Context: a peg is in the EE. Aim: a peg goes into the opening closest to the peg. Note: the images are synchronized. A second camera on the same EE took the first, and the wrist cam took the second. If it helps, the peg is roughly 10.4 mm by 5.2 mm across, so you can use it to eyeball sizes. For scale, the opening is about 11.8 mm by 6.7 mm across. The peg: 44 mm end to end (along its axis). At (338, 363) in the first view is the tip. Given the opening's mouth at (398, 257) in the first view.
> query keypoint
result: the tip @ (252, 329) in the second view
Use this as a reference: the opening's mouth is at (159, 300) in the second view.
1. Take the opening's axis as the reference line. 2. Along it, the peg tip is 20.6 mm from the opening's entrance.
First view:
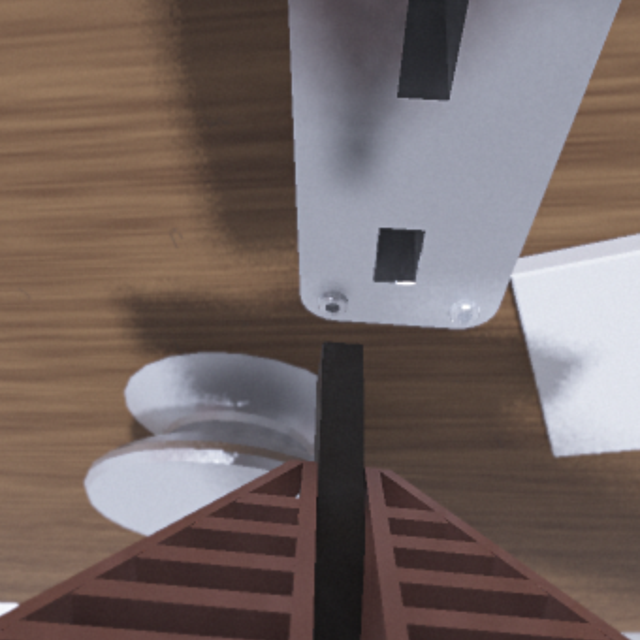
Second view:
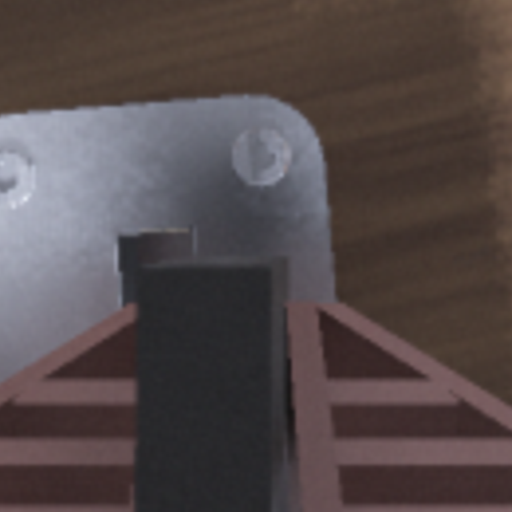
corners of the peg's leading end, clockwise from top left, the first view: (322, 341), (363, 344), (353, 382), (316, 380)
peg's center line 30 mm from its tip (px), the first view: (335, 596)
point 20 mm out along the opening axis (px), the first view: (395, 367)
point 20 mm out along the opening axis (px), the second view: (143, 321)
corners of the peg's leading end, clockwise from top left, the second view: (216, 255), (289, 255), (289, 403), (216, 402)
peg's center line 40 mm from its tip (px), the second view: (210, 392)
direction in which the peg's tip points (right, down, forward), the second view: [0.06, 0.10, 0.99]
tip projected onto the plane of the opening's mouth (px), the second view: (249, 305)
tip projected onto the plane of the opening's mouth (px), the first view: (347, 249)
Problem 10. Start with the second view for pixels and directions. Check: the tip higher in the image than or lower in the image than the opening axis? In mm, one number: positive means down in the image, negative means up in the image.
0
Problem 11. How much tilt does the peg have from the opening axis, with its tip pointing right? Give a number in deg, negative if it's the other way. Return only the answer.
3
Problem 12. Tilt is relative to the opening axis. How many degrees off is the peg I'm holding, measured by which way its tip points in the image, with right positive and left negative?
3°
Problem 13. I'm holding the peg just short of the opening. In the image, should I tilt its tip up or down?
Up
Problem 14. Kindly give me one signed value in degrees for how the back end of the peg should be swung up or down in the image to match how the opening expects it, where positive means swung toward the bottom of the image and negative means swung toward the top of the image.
+2°
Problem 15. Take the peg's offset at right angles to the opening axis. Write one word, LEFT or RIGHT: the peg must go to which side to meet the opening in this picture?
LEFT
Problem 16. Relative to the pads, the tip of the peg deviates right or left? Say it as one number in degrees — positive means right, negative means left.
3
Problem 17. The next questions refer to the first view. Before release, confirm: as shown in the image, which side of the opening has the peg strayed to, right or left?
Left
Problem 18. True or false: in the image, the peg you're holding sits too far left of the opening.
True
